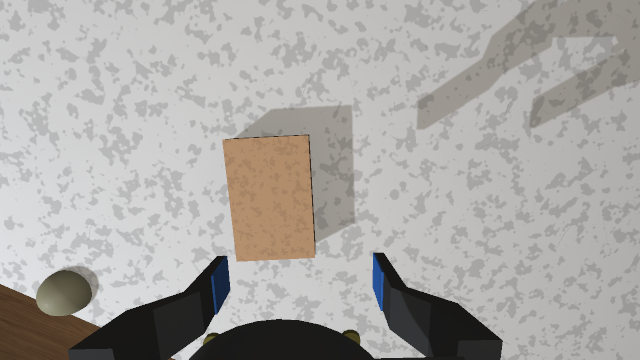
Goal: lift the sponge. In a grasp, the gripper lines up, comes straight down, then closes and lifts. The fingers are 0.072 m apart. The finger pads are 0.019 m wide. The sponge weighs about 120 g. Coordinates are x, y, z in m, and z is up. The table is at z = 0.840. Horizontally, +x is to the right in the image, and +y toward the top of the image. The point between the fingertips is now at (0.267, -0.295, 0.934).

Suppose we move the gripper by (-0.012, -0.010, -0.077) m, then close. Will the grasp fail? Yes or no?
Yes
